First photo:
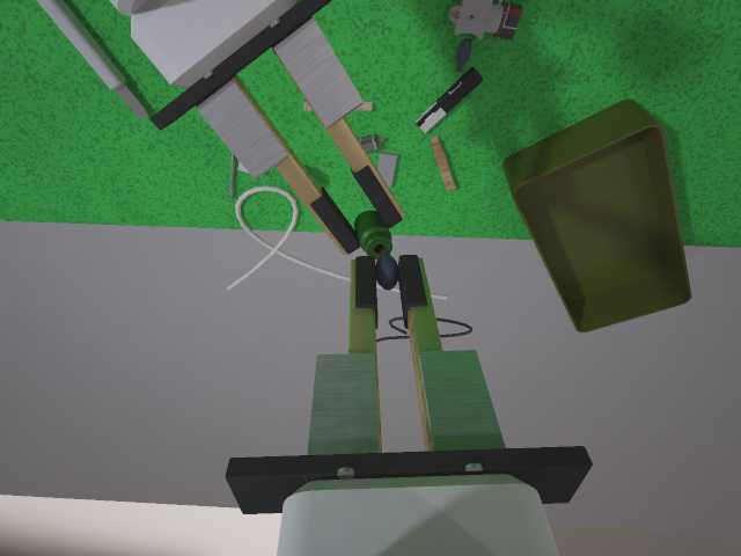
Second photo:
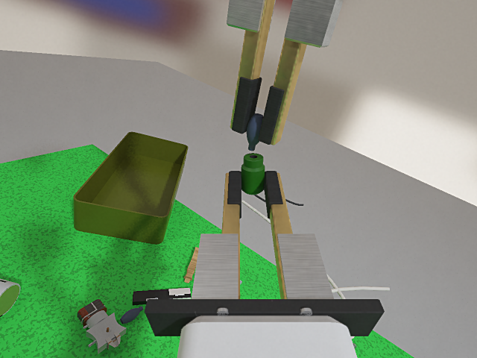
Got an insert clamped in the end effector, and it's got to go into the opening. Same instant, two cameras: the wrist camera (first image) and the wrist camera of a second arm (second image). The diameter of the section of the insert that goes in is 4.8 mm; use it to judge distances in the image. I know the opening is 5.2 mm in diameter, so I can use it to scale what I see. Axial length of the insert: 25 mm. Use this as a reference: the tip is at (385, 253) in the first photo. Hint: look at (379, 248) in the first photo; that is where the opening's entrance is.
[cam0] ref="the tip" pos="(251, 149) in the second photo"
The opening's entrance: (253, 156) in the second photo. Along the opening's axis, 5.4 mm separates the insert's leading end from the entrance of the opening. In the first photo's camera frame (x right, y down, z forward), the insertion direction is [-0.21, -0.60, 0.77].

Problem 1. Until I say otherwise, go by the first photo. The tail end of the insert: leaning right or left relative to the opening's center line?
Left
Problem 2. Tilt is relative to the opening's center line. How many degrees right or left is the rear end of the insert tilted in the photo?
9.9° left.
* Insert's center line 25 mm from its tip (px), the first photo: (388, 284)
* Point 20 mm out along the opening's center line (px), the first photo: (388, 271)
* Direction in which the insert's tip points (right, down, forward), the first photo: [-0.03, -0.62, 0.79]
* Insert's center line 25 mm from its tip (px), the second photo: (258, 115)
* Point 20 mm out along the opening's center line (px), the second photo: (254, 129)
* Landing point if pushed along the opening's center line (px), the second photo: (251, 156)
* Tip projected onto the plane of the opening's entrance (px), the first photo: (382, 247)
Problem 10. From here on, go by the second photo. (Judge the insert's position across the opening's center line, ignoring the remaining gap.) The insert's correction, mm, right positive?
2 mm
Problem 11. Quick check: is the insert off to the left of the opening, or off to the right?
It's off to the left.
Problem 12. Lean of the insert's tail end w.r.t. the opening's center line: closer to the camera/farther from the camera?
Closer
